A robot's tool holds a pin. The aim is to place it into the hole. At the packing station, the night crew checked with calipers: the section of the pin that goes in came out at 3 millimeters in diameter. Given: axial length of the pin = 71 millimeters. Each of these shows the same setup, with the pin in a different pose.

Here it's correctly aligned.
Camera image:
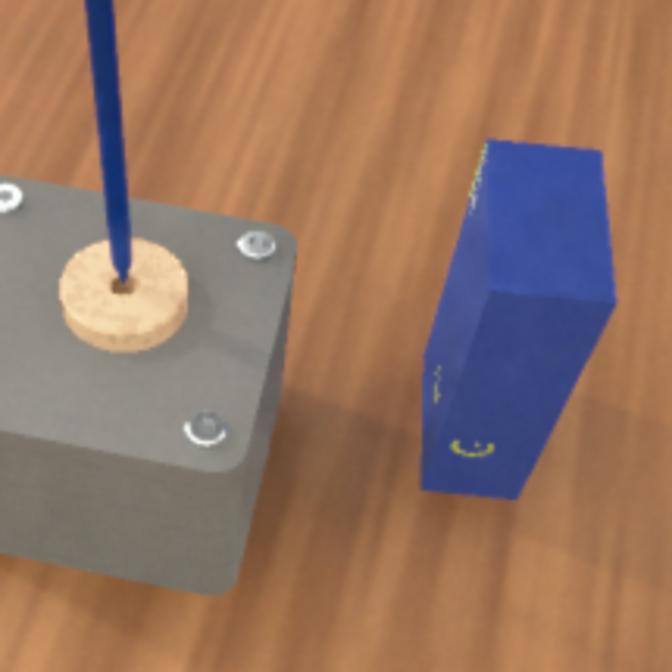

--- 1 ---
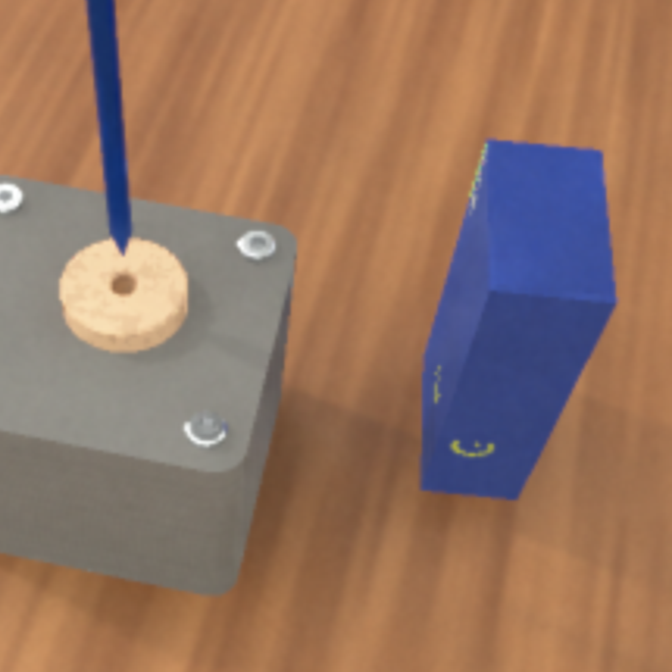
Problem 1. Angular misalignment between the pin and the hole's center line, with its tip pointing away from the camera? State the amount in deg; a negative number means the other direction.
0
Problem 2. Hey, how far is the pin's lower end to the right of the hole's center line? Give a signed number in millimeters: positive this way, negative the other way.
0.2
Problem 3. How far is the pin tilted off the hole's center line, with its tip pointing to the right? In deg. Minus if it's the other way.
0
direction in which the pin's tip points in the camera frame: [-0.03, 0.51, 0.86]

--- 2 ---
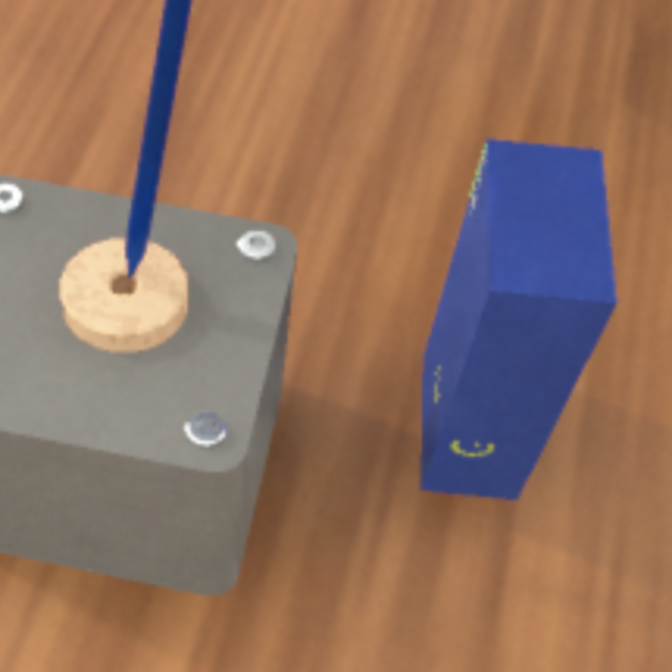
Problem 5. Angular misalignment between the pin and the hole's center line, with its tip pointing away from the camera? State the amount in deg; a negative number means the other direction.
-11
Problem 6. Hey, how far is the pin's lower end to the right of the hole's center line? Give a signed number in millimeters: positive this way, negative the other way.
0.9
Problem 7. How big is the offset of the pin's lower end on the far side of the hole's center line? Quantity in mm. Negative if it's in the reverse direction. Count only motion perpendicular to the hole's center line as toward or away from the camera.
0.8
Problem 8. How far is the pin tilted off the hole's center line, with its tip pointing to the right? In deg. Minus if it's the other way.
-12
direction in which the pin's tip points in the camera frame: [-0.21, 0.66, 0.72]

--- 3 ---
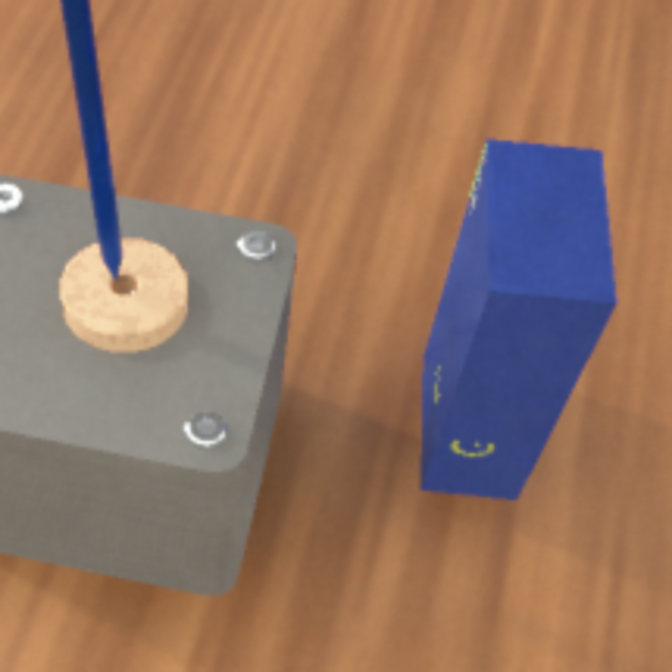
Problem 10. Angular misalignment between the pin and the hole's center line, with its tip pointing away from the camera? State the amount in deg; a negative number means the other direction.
-1
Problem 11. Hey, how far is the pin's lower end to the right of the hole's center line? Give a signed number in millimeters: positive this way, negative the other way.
-1.0
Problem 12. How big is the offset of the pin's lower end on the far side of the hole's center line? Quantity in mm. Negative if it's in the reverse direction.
-0.3
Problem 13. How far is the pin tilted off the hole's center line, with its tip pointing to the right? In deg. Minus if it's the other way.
2
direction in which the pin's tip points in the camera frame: [0.00, 0.51, 0.86]
